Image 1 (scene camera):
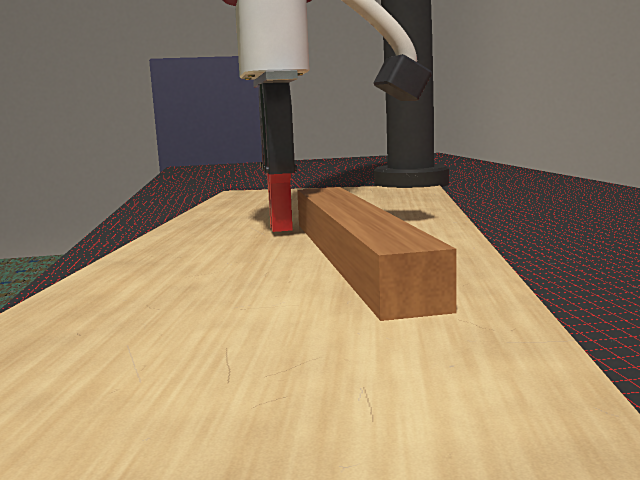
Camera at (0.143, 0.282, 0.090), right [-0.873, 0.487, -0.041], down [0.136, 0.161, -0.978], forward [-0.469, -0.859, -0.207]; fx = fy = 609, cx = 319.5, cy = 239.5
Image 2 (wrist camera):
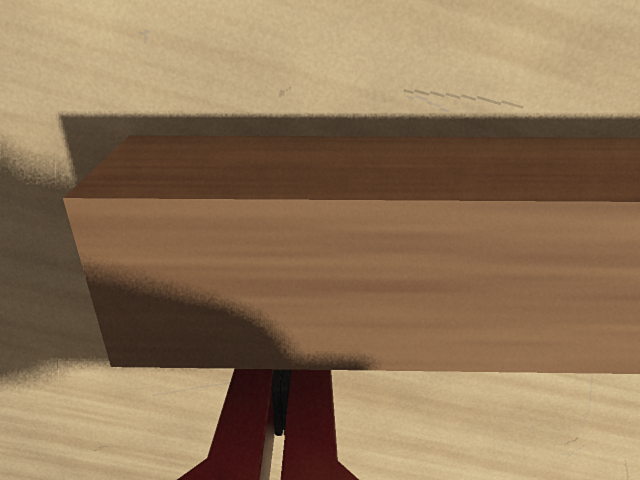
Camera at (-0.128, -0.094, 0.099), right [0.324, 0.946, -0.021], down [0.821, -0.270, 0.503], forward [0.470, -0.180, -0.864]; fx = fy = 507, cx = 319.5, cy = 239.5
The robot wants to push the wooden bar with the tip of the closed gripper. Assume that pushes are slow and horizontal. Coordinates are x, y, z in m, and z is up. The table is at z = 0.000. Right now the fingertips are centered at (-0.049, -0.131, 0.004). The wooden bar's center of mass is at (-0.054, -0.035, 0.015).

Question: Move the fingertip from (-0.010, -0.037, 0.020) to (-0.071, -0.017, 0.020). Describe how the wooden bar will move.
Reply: It slides, and turns counterclockwise by about 20° (seen from above).
